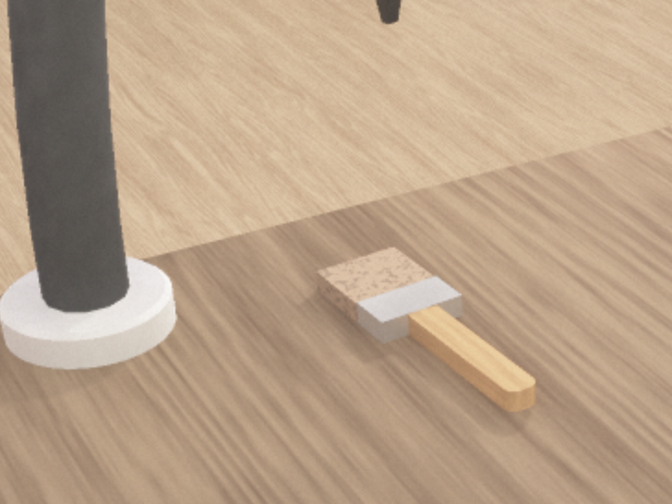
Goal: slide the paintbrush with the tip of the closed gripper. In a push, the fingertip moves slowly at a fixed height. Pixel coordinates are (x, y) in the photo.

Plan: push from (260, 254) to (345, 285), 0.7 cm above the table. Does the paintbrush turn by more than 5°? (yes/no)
no
